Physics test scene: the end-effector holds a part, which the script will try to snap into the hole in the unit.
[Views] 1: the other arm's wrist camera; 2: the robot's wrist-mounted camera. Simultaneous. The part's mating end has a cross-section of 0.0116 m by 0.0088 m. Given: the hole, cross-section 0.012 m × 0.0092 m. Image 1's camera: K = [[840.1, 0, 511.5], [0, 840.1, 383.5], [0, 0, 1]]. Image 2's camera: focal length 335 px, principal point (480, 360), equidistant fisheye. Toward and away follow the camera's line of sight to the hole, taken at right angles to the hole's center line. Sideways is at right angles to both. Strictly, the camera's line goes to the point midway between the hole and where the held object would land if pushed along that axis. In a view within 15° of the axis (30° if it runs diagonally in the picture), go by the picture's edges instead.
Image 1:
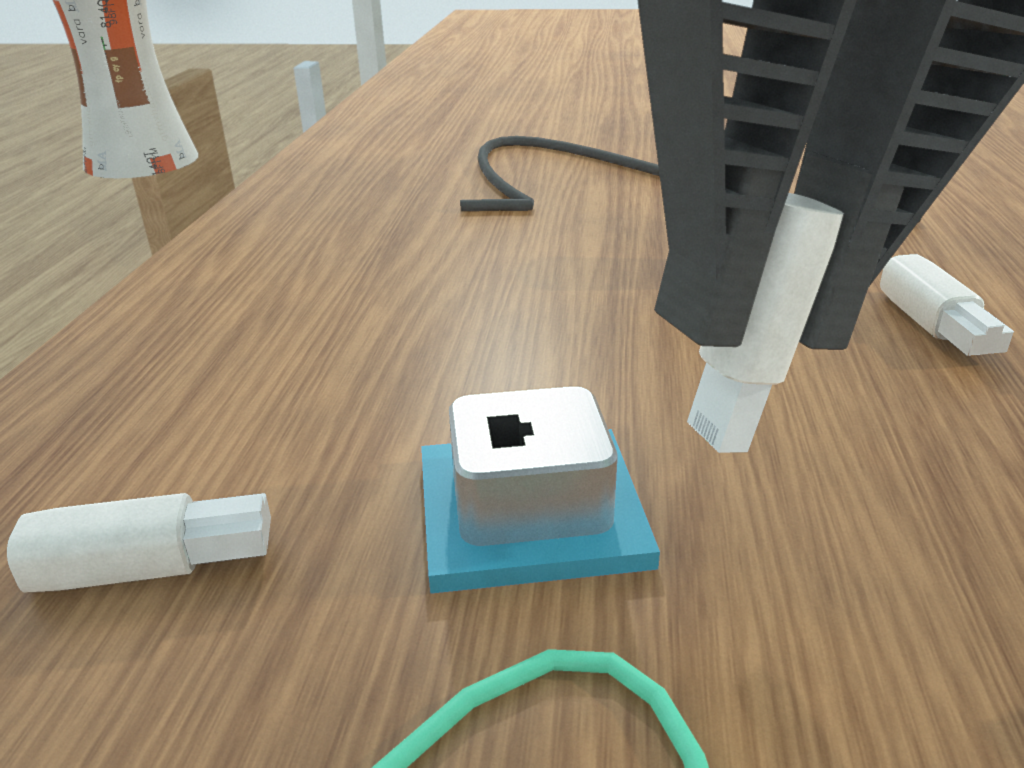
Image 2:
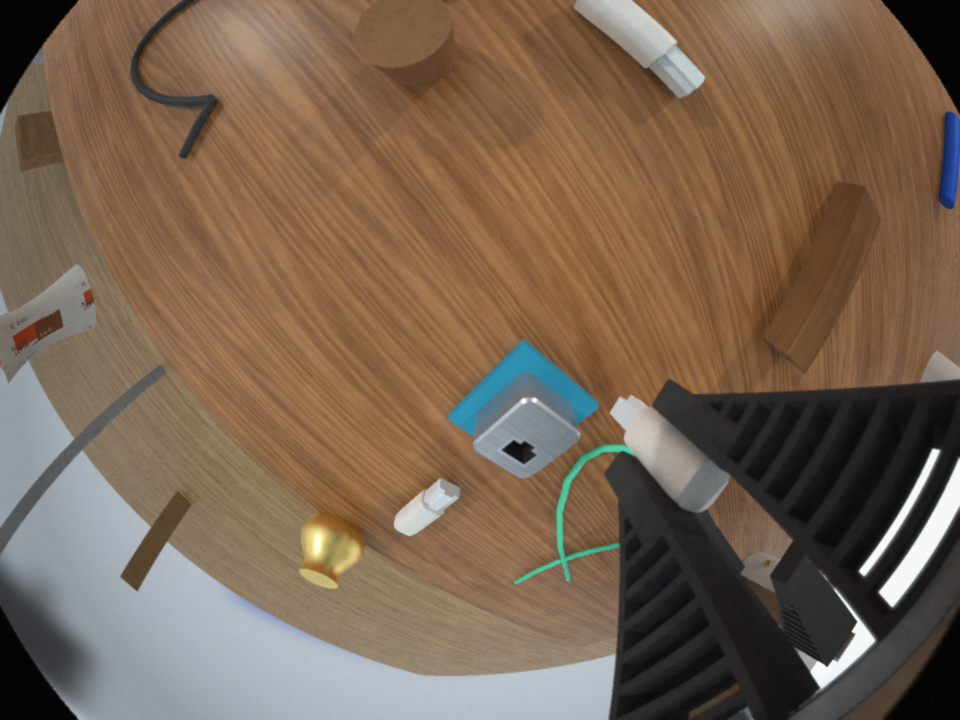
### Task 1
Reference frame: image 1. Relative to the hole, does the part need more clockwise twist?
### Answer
Yes.
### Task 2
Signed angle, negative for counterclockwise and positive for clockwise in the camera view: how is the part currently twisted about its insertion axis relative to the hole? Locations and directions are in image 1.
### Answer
-12°
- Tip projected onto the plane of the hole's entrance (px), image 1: (714, 452)
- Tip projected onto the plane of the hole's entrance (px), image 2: (623, 405)
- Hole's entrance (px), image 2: (519, 452)
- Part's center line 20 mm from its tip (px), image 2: (654, 437)
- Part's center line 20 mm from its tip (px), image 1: (748, 343)
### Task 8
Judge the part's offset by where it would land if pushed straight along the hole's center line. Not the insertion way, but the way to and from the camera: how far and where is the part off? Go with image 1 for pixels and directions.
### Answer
3 mm too close to the camera
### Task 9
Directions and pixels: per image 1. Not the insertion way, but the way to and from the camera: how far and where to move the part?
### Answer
3 mm farther from the camera
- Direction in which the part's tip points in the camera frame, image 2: [-0.03, -0.25, 0.97]
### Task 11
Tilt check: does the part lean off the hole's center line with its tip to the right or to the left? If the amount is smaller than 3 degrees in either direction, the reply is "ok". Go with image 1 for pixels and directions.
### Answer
Left
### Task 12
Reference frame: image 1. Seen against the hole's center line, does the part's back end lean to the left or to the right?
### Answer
Right
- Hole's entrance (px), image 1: (505, 431)
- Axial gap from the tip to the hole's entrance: 3 mm
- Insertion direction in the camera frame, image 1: [0.02, 0.85, 0.53]
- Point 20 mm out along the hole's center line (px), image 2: (521, 494)
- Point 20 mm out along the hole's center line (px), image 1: (503, 345)
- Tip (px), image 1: (716, 437)
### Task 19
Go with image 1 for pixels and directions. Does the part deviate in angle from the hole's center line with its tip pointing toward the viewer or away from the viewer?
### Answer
Toward
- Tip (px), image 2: (626, 411)
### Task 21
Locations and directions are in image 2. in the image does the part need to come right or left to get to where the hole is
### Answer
left
